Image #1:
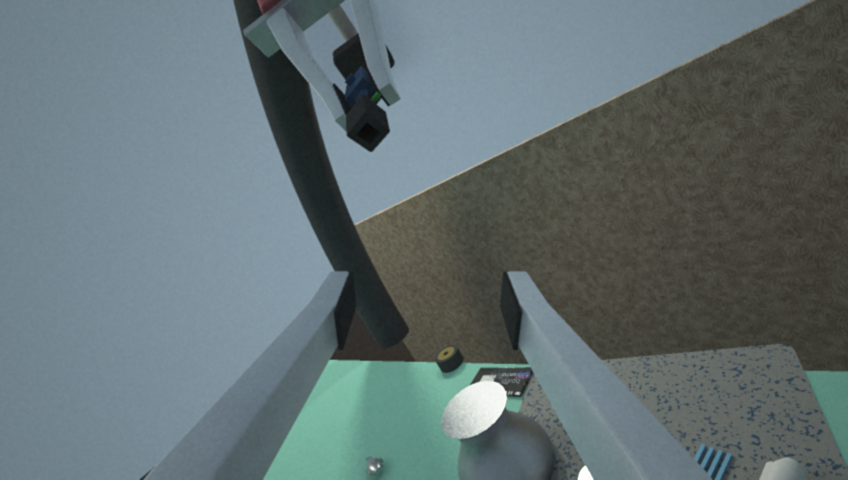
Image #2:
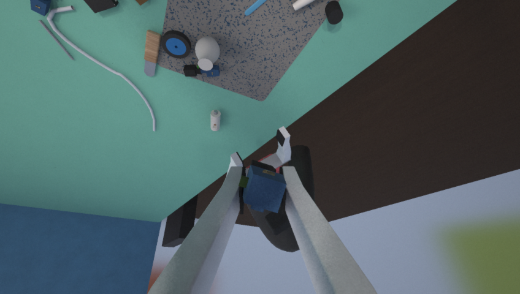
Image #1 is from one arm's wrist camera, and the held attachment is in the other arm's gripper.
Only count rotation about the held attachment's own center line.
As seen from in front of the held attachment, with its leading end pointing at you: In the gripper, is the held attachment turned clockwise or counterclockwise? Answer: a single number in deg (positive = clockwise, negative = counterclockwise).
-18
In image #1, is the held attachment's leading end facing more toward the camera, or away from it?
Toward
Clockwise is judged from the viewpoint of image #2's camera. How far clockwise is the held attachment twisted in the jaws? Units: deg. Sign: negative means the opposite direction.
18
